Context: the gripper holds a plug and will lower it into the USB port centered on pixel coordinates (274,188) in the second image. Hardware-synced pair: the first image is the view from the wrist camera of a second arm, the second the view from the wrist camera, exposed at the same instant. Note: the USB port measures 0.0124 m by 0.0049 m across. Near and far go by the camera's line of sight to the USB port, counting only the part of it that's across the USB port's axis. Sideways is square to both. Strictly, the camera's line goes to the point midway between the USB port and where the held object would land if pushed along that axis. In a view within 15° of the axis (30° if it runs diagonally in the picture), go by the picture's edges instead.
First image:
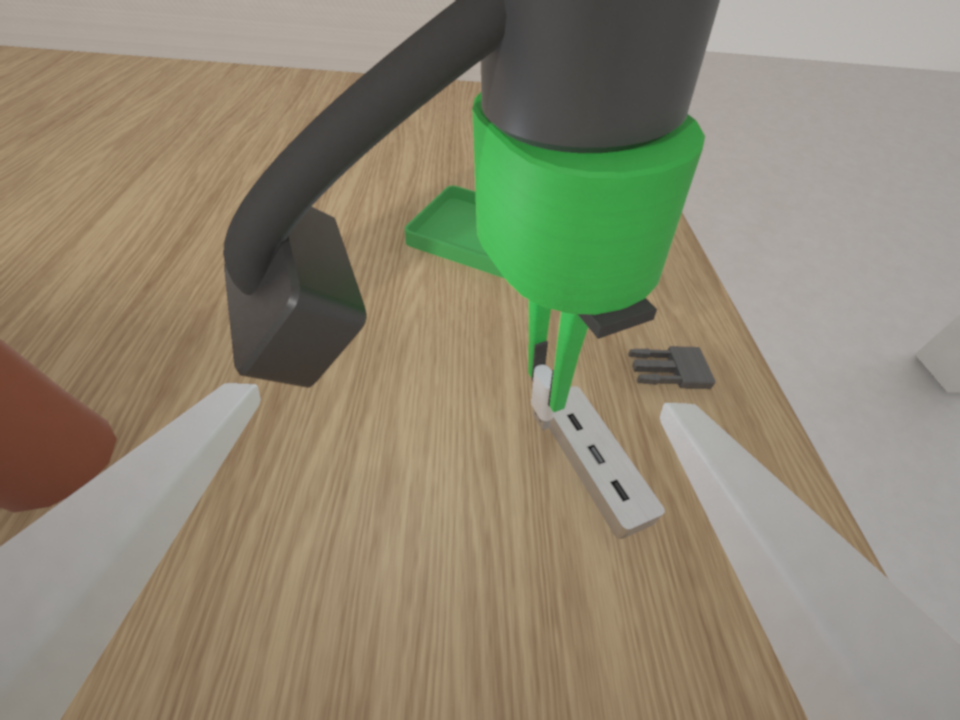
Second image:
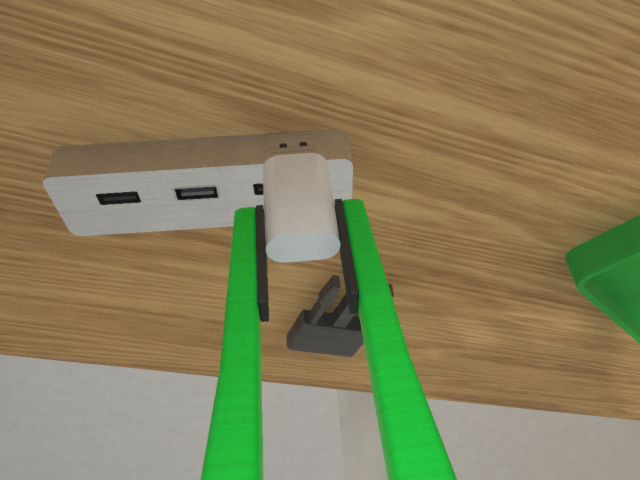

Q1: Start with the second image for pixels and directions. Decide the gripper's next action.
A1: Tilt the plug's rear end 6 deg away from the camera, pivoting on its leading end. Shift the plug 6 mm left and 20 mm away from the camera. Then guide it straight in.
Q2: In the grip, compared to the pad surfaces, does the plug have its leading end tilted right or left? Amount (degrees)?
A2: 0 deg
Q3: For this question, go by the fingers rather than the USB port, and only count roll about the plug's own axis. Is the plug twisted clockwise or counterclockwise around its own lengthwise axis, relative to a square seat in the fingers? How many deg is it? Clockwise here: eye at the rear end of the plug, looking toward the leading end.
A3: 0 deg
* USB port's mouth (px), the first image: (574, 421)
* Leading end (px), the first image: (540, 421)
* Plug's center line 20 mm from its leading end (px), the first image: (543, 401)
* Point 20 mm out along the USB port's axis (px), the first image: (582, 401)
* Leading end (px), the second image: (292, 139)
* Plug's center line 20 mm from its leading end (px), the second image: (297, 186)
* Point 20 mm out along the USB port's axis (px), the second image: (275, 239)
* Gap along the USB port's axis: 1 mm
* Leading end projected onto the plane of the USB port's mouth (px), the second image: (292, 136)
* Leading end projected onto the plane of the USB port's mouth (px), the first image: (540, 422)
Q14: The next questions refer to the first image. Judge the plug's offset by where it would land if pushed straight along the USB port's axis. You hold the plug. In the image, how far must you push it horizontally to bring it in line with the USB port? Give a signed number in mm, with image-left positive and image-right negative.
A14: -19 mm
